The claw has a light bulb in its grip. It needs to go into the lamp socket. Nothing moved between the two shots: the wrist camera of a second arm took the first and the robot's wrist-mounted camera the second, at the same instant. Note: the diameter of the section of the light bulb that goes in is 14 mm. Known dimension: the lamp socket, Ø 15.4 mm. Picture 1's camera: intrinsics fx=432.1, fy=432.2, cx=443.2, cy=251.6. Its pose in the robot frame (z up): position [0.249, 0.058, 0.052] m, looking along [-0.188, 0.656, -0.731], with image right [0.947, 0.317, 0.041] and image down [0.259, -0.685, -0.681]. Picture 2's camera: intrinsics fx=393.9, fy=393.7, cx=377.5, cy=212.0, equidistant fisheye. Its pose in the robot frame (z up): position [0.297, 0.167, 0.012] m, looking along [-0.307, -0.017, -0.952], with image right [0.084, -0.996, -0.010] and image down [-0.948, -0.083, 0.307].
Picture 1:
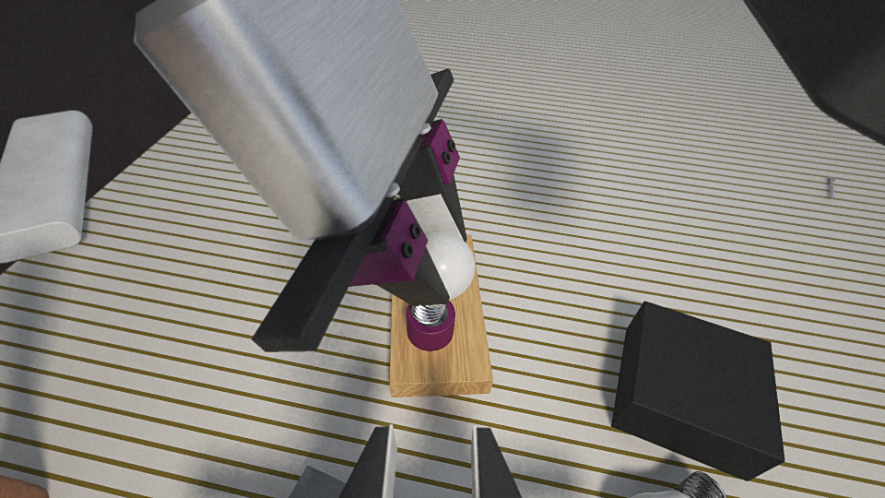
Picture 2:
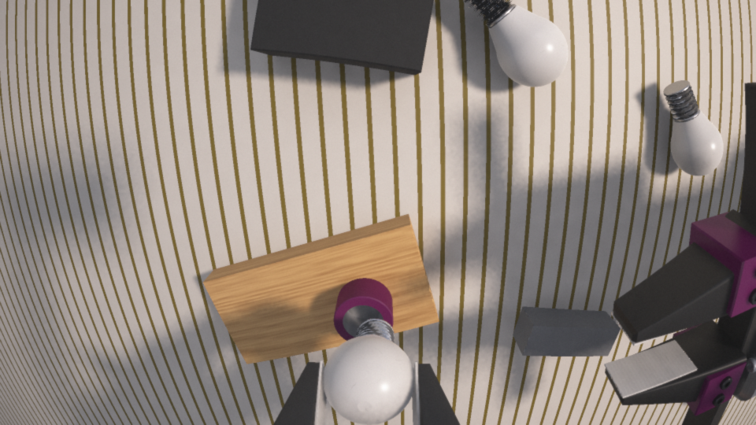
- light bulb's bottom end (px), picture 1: (426, 311)
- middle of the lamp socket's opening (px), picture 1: (430, 312)
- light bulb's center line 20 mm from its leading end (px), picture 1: (435, 283)
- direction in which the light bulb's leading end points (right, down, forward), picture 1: [-0.21, 0.68, 0.71]
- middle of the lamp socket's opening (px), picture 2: (363, 322)
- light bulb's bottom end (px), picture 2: (375, 334)
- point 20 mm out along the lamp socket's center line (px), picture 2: (360, 355)
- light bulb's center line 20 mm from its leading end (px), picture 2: (371, 362)
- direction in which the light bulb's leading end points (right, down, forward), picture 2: [0.06, -0.15, 0.99]
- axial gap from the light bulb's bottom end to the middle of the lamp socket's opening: 6.8 mm
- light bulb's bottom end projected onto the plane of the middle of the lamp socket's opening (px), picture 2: (376, 324)
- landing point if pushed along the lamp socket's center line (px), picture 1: (426, 320)
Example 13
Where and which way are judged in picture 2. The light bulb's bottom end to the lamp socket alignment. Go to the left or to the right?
left
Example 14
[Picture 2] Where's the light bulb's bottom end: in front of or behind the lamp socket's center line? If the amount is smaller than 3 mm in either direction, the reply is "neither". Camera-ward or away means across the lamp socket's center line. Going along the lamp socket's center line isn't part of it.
neither
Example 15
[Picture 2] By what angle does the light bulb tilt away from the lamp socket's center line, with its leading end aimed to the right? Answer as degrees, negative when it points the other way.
+3
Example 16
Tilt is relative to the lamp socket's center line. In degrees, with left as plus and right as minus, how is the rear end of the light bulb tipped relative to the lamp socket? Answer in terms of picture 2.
+3°
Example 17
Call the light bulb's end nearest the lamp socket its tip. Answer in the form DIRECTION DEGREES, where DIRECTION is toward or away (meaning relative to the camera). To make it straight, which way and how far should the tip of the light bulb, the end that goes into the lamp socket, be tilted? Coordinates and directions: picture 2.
toward 9
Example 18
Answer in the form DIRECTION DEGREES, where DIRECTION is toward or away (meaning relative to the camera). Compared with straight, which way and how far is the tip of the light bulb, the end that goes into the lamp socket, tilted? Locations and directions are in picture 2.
away 9
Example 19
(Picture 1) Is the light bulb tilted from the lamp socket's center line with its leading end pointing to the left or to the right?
left
